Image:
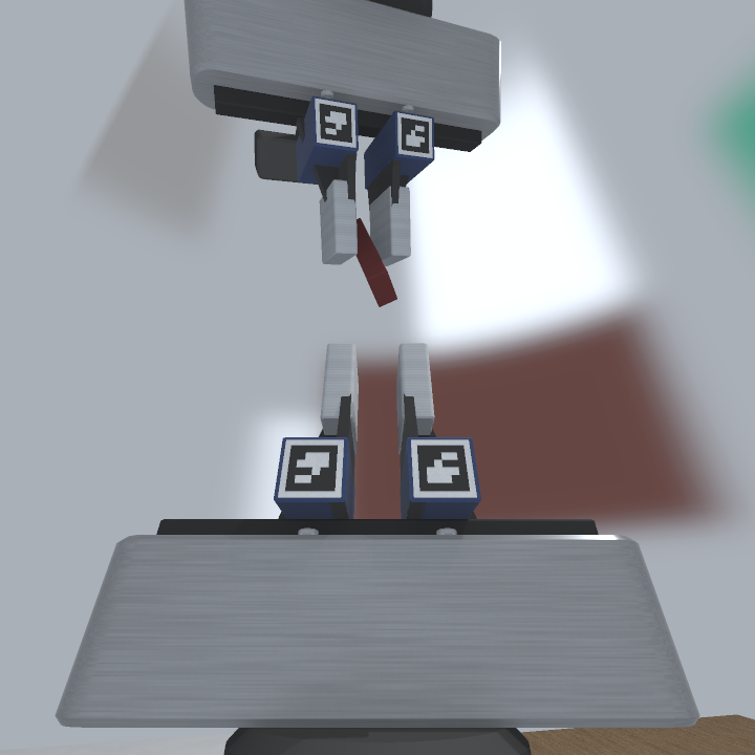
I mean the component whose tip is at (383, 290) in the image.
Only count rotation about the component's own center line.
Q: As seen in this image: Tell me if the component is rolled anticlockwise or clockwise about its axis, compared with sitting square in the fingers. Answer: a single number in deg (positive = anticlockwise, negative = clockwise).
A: 31
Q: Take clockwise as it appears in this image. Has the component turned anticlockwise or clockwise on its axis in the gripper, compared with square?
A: Anticlockwise
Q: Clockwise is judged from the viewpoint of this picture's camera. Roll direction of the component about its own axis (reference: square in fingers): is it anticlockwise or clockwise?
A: Anticlockwise
